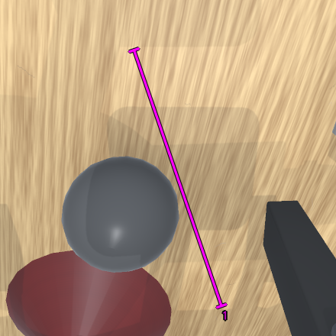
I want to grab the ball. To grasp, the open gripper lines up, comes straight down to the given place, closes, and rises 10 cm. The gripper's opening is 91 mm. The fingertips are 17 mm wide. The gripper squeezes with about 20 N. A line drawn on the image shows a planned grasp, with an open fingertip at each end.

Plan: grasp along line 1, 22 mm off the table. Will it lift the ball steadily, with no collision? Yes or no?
No
